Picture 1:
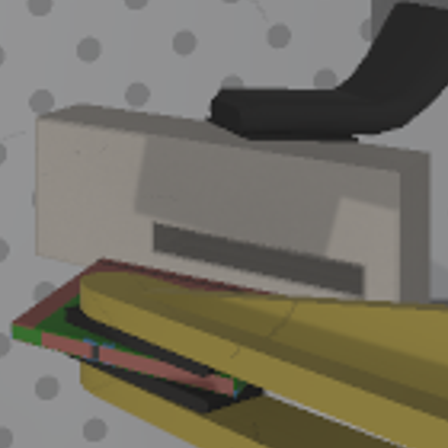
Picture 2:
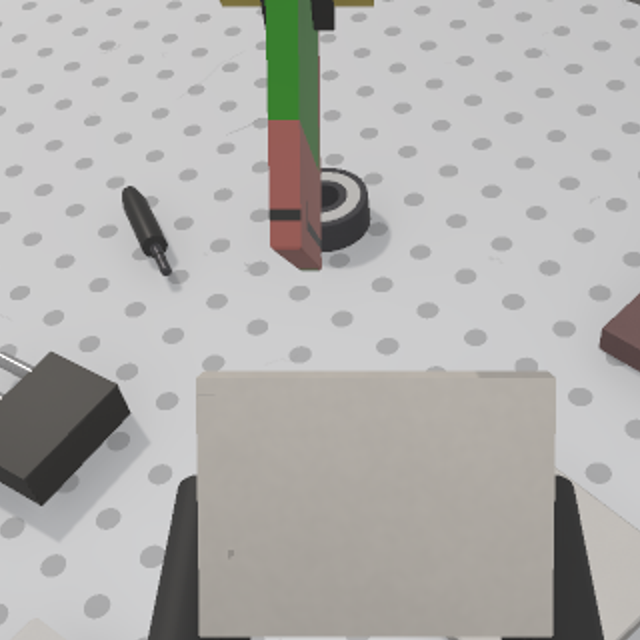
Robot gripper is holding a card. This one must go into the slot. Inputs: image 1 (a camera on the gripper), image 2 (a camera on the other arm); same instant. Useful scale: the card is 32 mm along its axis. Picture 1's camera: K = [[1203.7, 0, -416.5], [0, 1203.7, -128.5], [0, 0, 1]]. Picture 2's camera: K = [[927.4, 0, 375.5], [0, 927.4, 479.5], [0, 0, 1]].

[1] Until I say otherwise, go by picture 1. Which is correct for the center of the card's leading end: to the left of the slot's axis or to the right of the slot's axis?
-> Left
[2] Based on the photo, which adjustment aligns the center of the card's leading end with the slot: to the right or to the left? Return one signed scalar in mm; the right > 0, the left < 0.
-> 4
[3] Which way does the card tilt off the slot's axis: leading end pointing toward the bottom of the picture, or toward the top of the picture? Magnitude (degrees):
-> 0°
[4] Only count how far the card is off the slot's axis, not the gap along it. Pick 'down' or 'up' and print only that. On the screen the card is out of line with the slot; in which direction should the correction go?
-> up
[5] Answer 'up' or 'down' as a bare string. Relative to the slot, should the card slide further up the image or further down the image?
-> up
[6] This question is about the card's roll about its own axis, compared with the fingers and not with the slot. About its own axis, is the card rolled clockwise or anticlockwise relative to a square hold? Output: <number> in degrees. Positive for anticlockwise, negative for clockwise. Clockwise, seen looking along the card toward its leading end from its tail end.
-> 0
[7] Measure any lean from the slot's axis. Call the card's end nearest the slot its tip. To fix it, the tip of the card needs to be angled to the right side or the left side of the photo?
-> It needs to be angled to the right side.
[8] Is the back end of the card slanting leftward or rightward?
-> It slants rightward.
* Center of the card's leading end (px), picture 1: (196, 284)
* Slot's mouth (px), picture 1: (251, 258)
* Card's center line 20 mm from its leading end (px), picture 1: (149, 327)
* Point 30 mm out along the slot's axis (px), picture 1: (165, 314)
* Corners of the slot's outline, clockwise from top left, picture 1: (153, 223), (362, 266), (362, 297), (153, 251)
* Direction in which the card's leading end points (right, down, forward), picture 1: [0.66, 0.00, 0.75]
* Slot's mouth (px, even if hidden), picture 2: (325, 379)
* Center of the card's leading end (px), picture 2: (299, 262)
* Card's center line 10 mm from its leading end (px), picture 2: (298, 131)
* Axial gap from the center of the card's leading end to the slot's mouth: 9 mm
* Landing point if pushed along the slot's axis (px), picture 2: (300, 380)
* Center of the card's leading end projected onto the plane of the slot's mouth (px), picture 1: (222, 268)
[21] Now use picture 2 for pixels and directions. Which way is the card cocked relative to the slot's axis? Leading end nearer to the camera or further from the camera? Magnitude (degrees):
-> 5° further
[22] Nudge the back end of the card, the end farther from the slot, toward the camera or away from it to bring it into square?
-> Away from it
